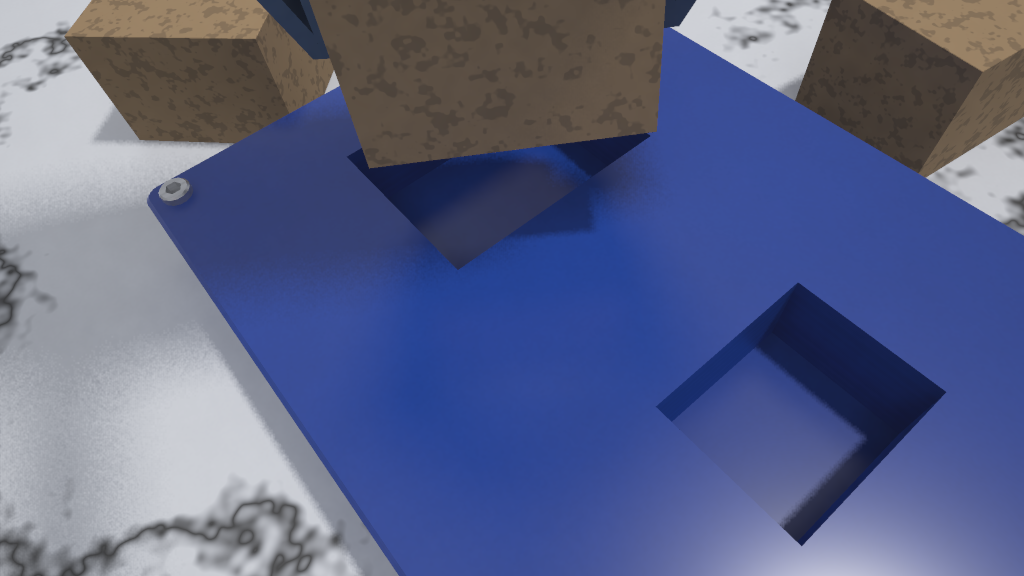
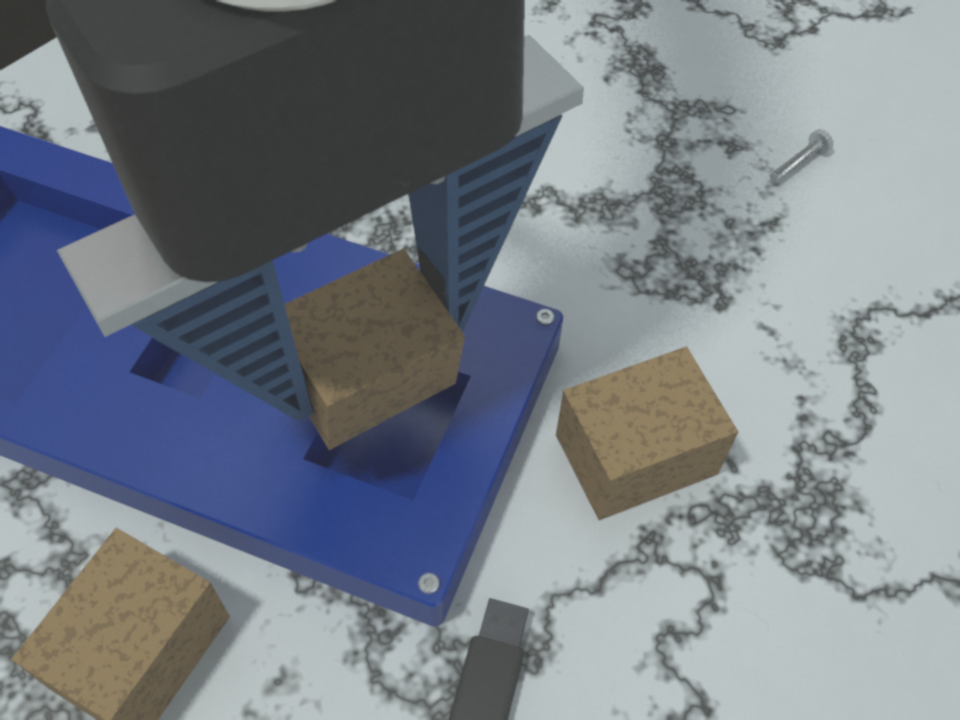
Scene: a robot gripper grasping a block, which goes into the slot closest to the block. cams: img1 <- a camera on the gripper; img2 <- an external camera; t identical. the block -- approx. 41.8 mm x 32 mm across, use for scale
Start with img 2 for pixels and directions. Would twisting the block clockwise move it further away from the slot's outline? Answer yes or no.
Yes
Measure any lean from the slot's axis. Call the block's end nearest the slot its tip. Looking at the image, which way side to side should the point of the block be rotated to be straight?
Right
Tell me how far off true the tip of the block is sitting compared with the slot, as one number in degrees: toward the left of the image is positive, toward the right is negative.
4.4°
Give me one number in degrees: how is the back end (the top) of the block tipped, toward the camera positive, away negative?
+5.1°
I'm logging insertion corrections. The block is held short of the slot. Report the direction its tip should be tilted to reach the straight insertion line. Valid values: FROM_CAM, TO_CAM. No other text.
TO_CAM
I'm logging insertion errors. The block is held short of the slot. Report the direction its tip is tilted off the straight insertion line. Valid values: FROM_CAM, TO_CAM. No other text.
FROM_CAM
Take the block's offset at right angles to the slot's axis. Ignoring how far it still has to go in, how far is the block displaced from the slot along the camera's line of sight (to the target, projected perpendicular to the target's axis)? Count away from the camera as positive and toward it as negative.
+5 mm
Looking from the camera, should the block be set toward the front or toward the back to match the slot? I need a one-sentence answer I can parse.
It should be set toward the front.
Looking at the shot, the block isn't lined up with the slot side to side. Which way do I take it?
Right
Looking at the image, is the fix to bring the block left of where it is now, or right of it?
The fix is to bring it right.
